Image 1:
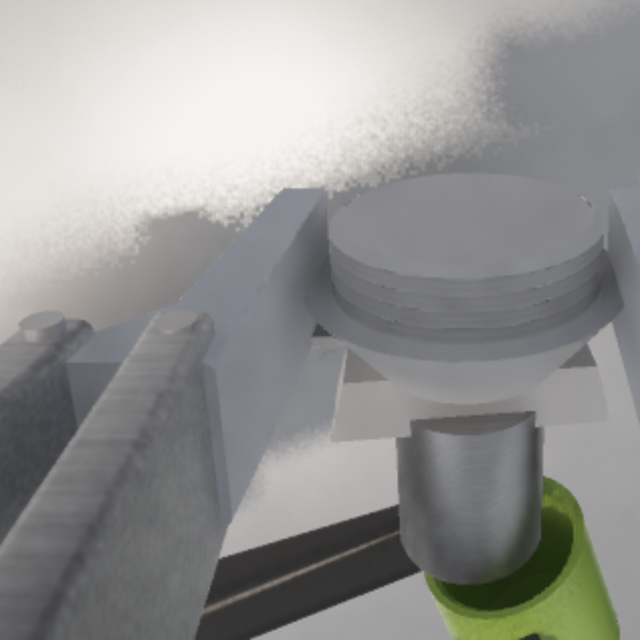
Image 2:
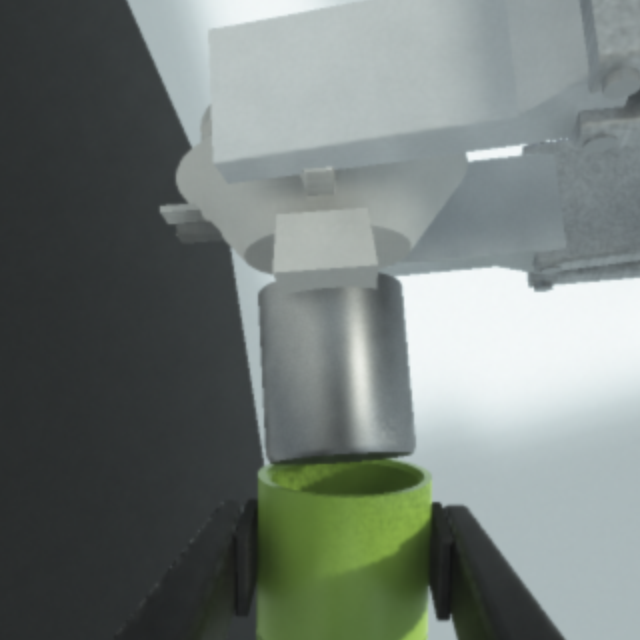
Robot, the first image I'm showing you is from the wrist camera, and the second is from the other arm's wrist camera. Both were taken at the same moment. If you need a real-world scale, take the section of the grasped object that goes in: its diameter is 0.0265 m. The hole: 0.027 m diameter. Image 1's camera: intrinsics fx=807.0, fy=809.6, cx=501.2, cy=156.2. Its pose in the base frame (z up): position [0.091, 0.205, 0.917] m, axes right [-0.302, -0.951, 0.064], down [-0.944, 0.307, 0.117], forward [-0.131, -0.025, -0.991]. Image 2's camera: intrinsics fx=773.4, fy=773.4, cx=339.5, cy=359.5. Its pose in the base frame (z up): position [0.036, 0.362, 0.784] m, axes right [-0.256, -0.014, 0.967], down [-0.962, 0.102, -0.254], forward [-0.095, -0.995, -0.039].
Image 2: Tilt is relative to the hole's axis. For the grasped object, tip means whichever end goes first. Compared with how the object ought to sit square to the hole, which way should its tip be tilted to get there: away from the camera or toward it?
Away from the camera

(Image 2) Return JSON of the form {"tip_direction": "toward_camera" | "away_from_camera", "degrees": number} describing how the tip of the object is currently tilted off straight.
{"tip_direction": "toward_camera", "degrees": 17}

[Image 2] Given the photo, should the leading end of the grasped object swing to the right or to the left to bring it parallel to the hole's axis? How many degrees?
left, 5°

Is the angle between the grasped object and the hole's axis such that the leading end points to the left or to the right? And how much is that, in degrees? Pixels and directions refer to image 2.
right, 5°

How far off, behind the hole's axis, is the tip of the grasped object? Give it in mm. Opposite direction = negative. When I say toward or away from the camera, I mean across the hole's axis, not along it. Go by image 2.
-5
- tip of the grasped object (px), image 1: (471, 531)
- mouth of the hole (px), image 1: (502, 539)
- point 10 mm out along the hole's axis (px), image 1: (488, 501)
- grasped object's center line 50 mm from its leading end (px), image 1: (468, 288)
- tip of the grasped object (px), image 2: (341, 458)
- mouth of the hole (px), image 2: (345, 473)
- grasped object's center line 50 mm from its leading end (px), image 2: (323, 191)
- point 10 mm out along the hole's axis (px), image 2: (346, 419)
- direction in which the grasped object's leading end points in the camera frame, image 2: [0.07, 0.98, -0.19]
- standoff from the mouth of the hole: 4 mm
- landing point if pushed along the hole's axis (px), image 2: (341, 480)
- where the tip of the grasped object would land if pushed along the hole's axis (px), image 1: (477, 545)
